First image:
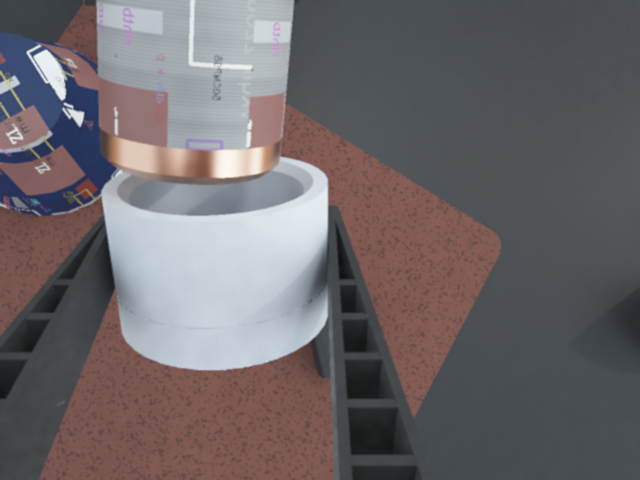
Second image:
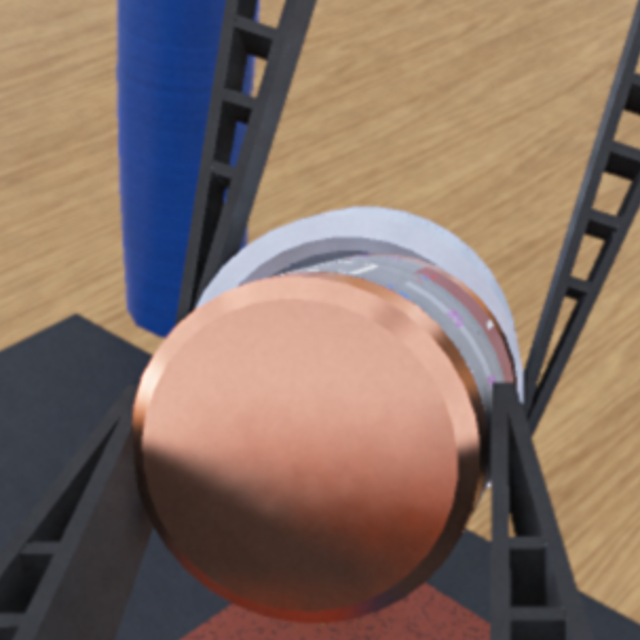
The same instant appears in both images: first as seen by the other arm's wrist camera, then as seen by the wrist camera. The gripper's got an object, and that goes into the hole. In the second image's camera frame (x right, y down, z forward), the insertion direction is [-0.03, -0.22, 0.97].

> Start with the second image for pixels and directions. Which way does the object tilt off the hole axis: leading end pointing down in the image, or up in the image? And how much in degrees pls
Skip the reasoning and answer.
0°
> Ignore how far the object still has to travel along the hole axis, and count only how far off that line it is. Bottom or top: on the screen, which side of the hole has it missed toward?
top
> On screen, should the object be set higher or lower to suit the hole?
lower
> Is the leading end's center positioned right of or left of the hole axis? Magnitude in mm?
Right, 5.0 mm
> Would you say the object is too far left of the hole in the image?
No
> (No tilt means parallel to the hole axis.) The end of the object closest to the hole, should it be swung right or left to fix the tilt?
It should be swung left.
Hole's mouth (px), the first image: (217, 182)
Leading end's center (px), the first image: (191, 162)
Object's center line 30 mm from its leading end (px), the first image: (197, 8)
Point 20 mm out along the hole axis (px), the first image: (210, 87)
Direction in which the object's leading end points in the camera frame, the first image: [-0.10, 0.93, 0.36]
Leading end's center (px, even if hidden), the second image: (385, 388)
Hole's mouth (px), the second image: (352, 387)
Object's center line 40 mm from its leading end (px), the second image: (315, 445)
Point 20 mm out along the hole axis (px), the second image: (337, 412)
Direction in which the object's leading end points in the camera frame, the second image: [0.08, -0.22, 0.97]
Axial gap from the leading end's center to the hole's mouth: 5.1 mm
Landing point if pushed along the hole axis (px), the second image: (388, 382)
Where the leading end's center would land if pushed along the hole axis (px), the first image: (194, 185)
